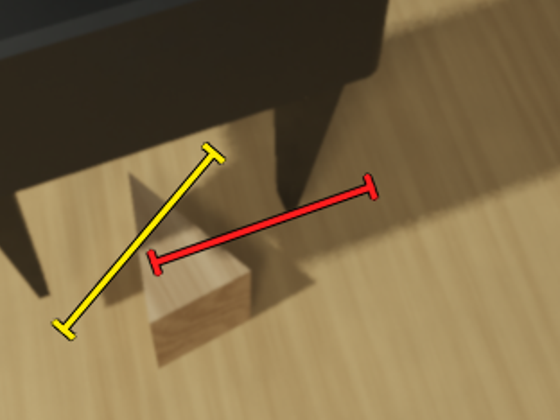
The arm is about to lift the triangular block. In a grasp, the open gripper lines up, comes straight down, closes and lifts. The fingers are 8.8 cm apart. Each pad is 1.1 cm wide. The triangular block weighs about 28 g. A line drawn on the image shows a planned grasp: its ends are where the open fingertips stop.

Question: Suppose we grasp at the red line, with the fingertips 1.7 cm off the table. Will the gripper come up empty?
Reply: Yes
